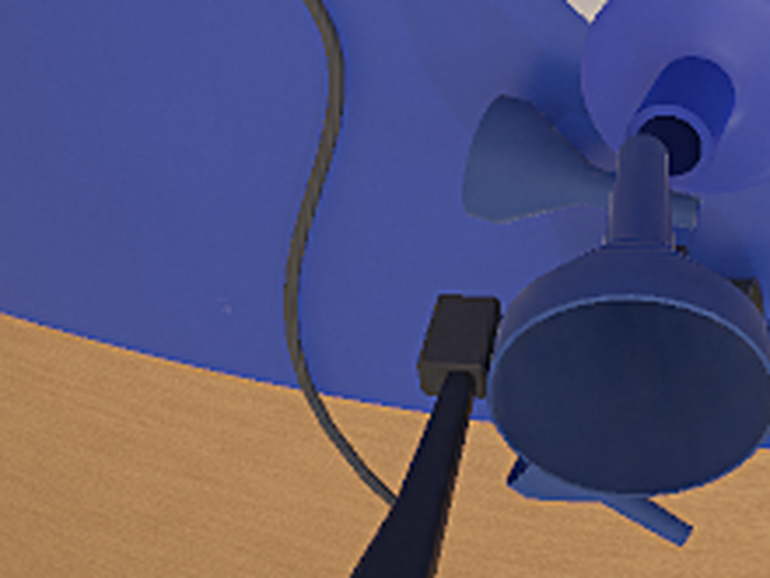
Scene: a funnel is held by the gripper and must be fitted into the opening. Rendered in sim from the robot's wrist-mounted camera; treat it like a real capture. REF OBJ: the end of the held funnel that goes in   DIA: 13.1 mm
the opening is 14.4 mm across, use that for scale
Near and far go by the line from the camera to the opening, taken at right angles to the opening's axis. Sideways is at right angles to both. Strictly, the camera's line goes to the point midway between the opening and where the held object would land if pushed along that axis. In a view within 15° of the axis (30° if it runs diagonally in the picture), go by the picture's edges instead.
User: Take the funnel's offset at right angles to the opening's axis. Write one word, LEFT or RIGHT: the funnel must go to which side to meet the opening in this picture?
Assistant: RIGHT

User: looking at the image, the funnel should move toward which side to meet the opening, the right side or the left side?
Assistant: the right side

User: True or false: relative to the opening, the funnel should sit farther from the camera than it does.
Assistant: False

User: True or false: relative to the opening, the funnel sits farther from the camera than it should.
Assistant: True

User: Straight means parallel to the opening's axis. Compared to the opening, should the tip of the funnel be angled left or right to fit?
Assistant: Right.

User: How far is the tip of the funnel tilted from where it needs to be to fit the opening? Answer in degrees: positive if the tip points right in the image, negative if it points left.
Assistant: -13°

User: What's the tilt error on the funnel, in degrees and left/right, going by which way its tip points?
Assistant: 13° left
